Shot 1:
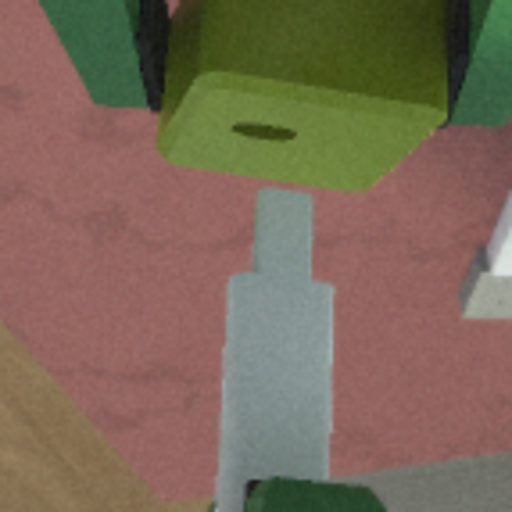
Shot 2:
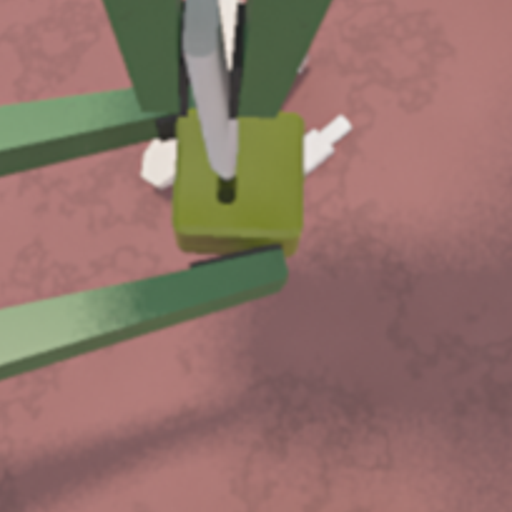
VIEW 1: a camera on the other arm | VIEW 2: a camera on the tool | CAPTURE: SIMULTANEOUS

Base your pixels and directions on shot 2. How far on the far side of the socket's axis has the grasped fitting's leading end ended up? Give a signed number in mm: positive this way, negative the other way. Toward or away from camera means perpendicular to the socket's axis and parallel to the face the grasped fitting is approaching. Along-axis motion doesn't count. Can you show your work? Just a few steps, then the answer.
Shot 2: tip at (227, 163), socket at (226, 187)
Shot 1: tip at (284, 195), socket at (264, 132)
Let g be the gap along the axis, d the offset away from shot 2's camera, and s the offset to the right in shot 2
s ≈ 0.2 mm
In shot 2 it looks 4.6 mm out along the axis: 0.32 g + 0.95 d = 4.6
In shot 1 it looks 6.4 mm out along the axis: 0.93 g + 0.07 d + 0.37 s = 6.4
Solving: g = 6.6 mm, d = 2.6 mm
Final answer: 2.6

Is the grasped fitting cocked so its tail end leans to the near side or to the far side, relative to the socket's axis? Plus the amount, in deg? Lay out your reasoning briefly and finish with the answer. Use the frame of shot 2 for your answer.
If it were straight, the grasped fitting would be seen about 20° from end-on
It's seen about 21° from end-on
Its tail end leans 21 - 20 = 1° to the far side, so its tip points to the near side
Final answer: far side, 1°

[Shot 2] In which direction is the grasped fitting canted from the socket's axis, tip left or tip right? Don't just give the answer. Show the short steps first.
Tip at (227, 163)
50 mm back along its center line: (204, 40)
If it were straight, that would be at (226, 40)
The difference has a component of 21.9 px left
At about 7.14 px/mm, that's 21.9 / 7.14 = 3.1 mm
Its tail end leans asin(3.1 / 50) = 4° that way, so its tip points right
Final answer: right
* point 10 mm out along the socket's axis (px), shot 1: (258, 222)
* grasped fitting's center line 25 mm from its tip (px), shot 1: (275, 432)
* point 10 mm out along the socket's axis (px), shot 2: (226, 170)
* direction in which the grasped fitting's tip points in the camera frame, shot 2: [0.16, 0.32, 0.93]
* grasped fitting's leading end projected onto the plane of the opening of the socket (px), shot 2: (227, 175)
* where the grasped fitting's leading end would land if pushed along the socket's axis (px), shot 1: (288, 136)
